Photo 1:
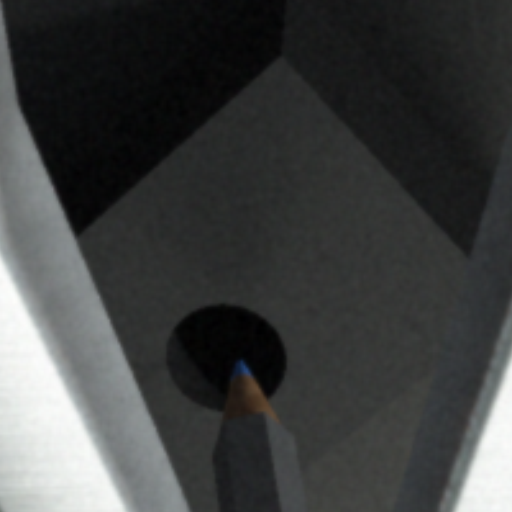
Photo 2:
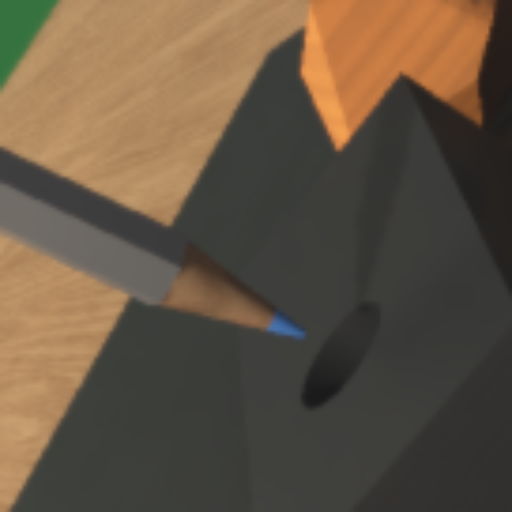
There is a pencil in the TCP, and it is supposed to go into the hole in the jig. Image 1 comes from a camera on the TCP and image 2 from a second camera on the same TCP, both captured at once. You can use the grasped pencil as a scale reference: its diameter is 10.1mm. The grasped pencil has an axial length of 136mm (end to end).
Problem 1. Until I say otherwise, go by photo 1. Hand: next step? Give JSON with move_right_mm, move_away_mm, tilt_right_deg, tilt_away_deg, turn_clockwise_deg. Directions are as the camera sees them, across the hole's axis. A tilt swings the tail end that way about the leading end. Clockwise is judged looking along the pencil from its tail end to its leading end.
{"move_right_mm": -1.7, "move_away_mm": 2.9, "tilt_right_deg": -8, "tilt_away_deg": -3, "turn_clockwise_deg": 0}
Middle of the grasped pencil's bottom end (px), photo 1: [239, 364]
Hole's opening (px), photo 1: [226, 359]
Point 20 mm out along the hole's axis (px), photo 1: [217, 438]
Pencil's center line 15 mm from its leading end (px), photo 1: [250, 432]
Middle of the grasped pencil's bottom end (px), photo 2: [303, 334]
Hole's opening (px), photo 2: [340, 354]
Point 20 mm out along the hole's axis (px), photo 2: [204, 261]
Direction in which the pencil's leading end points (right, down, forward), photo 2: [0.90, 0.43, -0.01]
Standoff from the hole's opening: 6 mm
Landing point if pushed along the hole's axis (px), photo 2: [346, 363]
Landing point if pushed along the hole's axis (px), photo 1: [242, 341]
